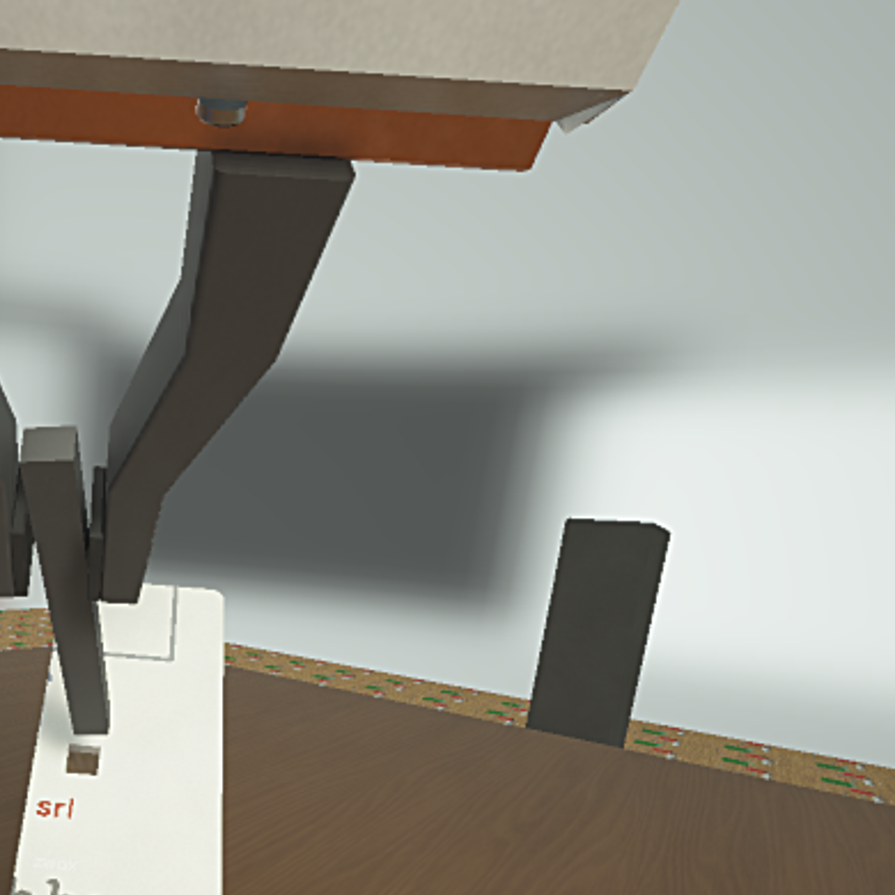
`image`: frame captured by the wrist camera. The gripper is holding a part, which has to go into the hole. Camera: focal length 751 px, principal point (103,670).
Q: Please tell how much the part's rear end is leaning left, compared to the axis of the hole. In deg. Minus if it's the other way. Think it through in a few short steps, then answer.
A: Tip at (92,720)
50 mm back along its center line: (71,592)
If it were straight, that would be at (92,595)
The difference has a component of 21.0 px left
At about 4.79 px/mm, that's 21.0 / 4.79 = 4.4 mm
Its rear end leans asin(4.4 / 50) = 5° that way, so its tip points right
Answer: 5
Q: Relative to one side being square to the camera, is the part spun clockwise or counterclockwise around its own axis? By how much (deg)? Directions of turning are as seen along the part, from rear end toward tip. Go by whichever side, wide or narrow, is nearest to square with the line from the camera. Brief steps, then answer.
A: Across its tip, its midline runs from (75,720) to (109,719)
Square to the camera, that would run from (75,722) to (109,717)
So it's rolled about 10° clockwise
Answer: Clockwise, 10°
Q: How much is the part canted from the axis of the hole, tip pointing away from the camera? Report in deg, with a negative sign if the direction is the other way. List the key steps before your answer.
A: If it were straight, the part would be seen about 31° from end-on
It's seen about 33° from end-on
Its rear end leans 33 - 31 = 2° farther from the camera, so its tip points closer to the camera
Answer: -2
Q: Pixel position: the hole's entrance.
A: (82,759)
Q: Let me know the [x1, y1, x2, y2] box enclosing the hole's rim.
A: [64, 743, 100, 775]
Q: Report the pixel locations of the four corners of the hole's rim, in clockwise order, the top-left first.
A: (68,743), (100,746), (97,775), (64,772)
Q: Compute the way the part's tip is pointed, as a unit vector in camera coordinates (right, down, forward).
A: [0.07, 0.59, 0.80]
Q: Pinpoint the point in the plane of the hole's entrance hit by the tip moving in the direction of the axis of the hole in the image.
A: (92,763)
